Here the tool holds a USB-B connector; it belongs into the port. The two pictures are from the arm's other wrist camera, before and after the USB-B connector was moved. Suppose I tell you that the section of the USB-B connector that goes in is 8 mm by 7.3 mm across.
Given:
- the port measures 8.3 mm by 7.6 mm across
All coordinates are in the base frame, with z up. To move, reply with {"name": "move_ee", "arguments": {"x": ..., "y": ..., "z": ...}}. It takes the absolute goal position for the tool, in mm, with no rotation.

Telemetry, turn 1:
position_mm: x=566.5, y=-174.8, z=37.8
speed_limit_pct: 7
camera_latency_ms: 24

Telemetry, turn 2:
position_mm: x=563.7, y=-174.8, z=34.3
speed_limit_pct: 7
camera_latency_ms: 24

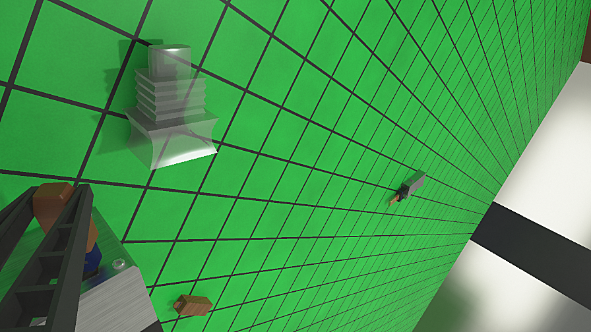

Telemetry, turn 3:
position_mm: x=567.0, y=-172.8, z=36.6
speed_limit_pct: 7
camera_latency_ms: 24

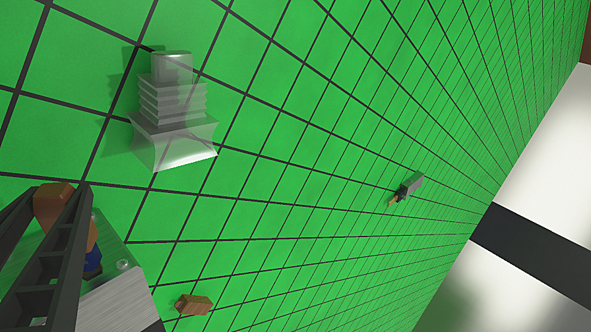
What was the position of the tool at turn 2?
x=563.7, y=-174.8, z=34.3
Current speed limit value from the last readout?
7%
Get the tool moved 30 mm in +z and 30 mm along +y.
{"name": "move_ee", "arguments": {"x": 567.0, "y": -142.8, "z": 66.6}}
